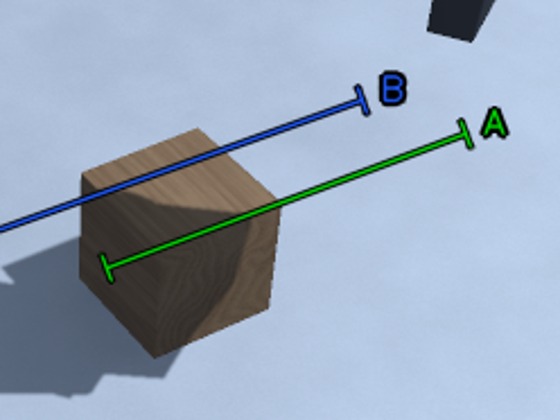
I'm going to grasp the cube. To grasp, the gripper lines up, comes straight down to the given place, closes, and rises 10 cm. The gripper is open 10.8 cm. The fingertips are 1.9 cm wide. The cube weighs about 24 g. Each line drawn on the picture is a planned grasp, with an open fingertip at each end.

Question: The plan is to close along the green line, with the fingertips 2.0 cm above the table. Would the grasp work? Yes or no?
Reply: Yes
